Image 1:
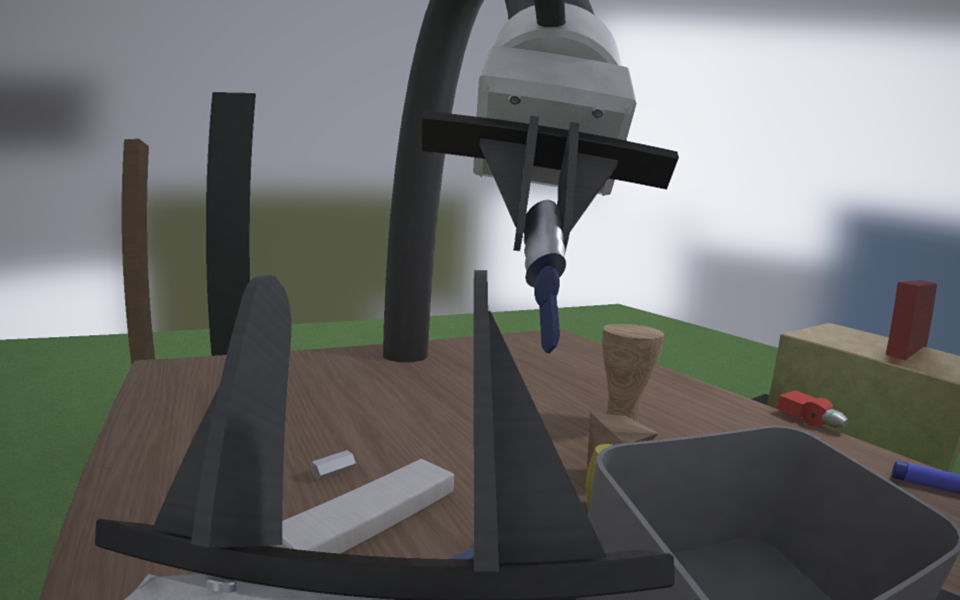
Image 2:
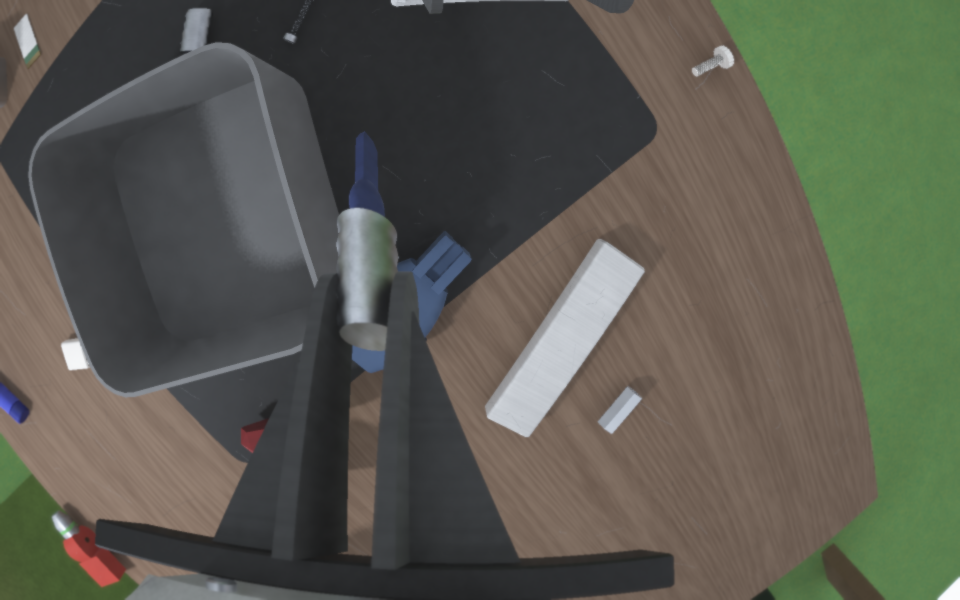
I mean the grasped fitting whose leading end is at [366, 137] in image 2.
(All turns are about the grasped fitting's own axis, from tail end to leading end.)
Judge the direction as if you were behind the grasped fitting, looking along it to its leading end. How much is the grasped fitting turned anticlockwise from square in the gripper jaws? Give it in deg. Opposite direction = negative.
19

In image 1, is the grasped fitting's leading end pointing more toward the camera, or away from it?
Toward

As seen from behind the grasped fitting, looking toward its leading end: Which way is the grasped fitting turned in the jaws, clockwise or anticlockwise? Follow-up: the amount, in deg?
19 degrees anticlockwise
